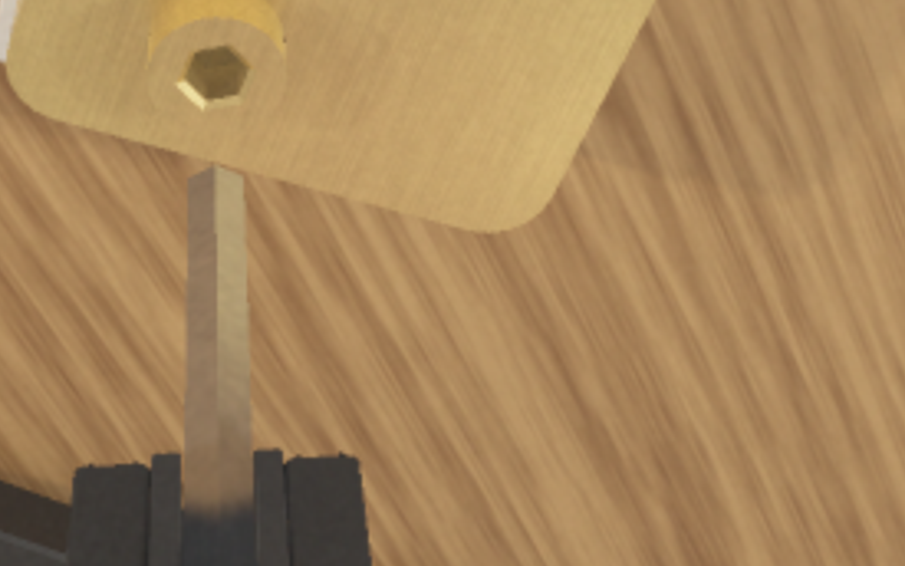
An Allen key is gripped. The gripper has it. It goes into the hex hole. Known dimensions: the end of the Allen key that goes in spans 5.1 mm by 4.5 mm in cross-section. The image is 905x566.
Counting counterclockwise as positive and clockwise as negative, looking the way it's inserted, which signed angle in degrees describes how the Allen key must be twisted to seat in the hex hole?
-19.7°
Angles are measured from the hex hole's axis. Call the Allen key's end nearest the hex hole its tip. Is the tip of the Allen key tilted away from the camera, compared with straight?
No
